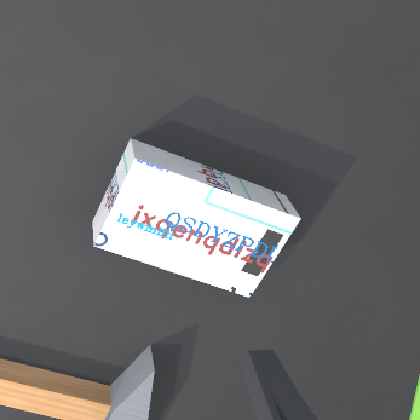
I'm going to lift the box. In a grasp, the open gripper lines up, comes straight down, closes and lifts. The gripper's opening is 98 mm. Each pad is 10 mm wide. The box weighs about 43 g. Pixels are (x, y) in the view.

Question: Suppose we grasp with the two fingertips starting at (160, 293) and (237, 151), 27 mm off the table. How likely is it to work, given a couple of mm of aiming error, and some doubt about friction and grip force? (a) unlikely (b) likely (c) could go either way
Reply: c
